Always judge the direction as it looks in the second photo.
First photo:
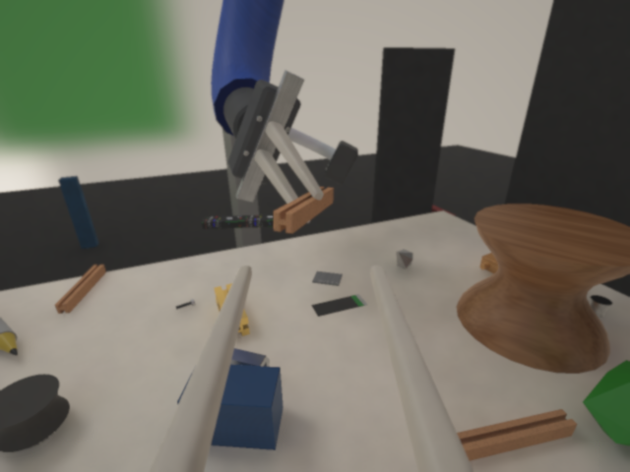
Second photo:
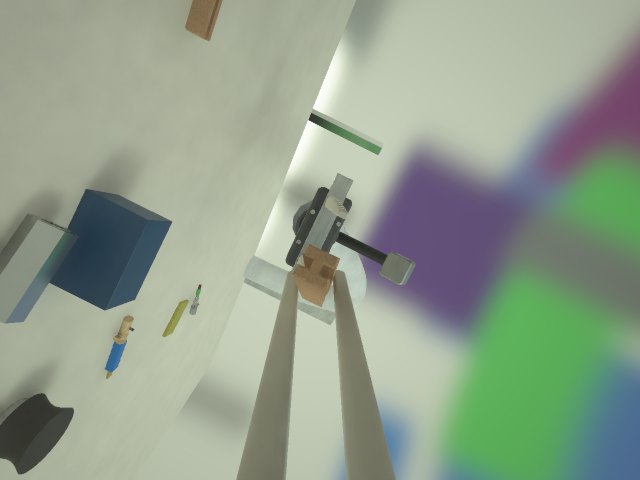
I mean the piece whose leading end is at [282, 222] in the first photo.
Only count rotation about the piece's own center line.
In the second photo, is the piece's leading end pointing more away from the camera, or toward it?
Away
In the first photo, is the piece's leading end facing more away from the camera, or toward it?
Toward
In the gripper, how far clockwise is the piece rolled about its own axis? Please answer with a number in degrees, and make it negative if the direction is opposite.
26
